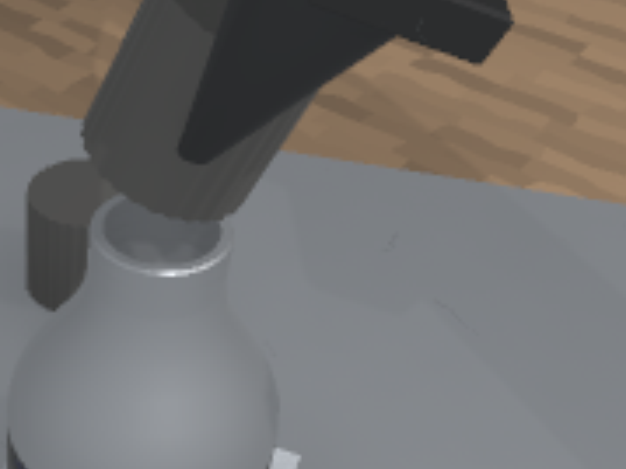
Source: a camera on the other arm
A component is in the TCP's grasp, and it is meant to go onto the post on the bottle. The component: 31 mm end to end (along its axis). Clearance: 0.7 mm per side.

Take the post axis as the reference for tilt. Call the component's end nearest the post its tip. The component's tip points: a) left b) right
a
